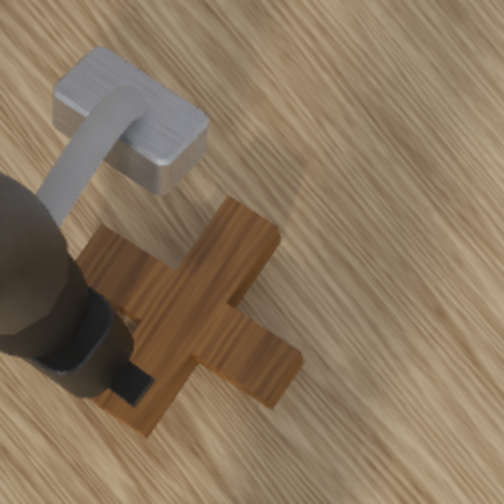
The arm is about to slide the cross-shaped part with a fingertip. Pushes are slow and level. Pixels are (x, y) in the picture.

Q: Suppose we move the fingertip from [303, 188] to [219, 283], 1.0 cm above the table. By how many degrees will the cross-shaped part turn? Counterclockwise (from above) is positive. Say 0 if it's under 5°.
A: 0
